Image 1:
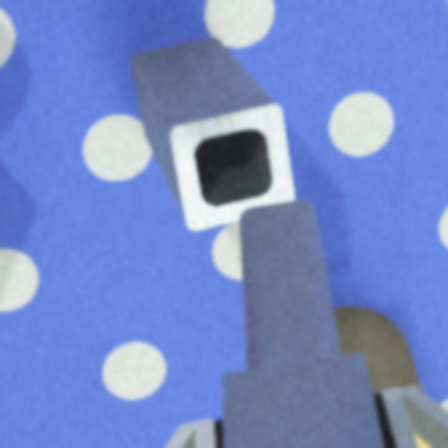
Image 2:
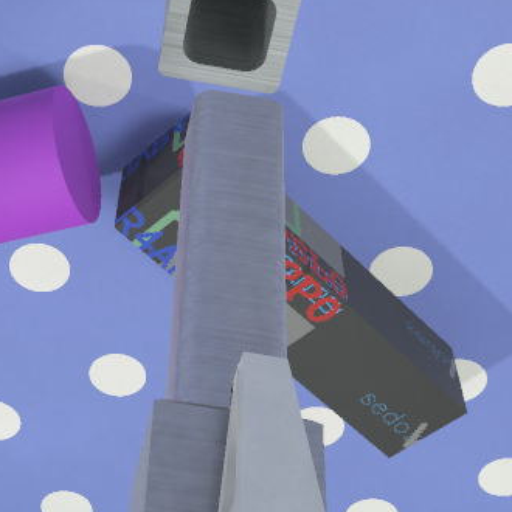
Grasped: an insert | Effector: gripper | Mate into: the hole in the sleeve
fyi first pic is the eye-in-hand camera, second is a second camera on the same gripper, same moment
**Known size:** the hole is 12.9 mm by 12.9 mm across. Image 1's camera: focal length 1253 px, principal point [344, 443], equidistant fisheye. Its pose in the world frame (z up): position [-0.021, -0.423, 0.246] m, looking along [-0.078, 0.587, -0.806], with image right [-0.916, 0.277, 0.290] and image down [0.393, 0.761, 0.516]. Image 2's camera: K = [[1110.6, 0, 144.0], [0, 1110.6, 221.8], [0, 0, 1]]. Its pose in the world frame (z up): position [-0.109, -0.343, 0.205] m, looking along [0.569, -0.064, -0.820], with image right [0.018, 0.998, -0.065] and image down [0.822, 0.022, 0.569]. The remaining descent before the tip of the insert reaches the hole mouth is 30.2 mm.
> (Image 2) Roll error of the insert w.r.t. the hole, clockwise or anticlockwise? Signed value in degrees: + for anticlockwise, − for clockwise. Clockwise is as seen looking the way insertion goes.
0
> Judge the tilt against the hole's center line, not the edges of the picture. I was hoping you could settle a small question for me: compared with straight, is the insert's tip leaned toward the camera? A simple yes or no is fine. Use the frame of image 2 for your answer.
Yes
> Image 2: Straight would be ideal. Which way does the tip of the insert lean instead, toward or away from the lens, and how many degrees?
Toward the lens, 12°
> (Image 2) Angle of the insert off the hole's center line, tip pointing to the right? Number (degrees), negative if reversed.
1
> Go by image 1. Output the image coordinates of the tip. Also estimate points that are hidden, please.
[280, 237]
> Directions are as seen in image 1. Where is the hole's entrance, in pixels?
[233, 167]
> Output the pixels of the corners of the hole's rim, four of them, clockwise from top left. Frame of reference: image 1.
[190, 141], [265, 124], [275, 194], [203, 211]
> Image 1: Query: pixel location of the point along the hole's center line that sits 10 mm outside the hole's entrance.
[246, 188]
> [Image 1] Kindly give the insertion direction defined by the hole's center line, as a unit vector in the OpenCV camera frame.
[-0.29, -0.52, 0.81]
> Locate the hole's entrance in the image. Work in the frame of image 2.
[229, 29]
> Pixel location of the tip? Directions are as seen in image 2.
[233, 128]
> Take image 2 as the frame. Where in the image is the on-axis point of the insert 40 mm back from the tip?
[224, 384]
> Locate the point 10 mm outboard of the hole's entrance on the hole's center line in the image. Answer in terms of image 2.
[228, 59]
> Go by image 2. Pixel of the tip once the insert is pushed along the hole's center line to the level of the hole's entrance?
[232, 28]
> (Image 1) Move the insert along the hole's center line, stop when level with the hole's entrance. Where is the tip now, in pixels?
[236, 170]
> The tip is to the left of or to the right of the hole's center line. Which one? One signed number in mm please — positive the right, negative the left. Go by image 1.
0.4
